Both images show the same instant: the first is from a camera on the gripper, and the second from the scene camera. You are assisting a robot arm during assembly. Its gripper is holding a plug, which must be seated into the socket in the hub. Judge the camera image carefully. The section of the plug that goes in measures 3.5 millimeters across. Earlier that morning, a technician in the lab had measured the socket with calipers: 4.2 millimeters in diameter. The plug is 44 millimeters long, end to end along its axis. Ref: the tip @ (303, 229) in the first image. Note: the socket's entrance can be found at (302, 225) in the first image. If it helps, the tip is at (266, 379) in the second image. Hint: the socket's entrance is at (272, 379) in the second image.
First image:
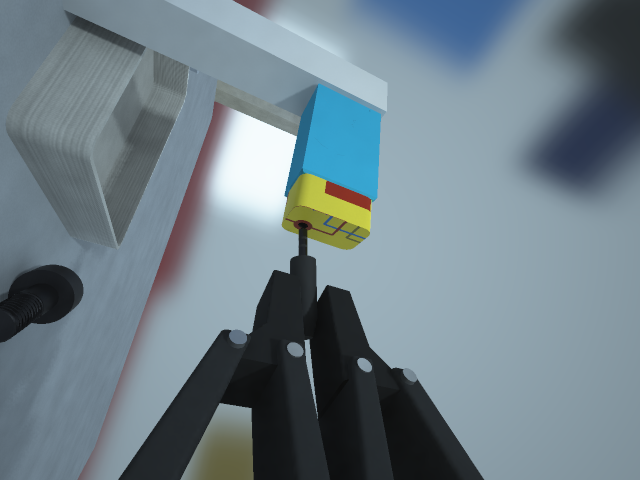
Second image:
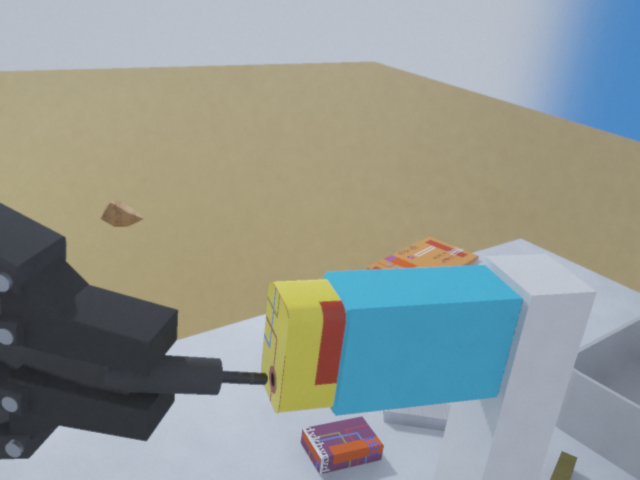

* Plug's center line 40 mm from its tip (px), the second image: (120, 371)
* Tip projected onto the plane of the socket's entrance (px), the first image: (303, 225)
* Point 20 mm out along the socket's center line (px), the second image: (201, 386)
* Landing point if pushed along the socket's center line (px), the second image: (272, 378)
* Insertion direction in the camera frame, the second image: [0.95, -0.02, 0.33]
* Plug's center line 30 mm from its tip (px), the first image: (303, 300)
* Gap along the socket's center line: 1.8 mm
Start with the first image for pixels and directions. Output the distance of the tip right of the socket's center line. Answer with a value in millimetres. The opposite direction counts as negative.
+0.3
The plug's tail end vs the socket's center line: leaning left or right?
Right
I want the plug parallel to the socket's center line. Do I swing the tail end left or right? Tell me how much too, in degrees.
Left, 9°
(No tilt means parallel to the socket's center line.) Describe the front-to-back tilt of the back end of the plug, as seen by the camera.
Leaning away from the camera
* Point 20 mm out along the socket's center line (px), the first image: (295, 269)
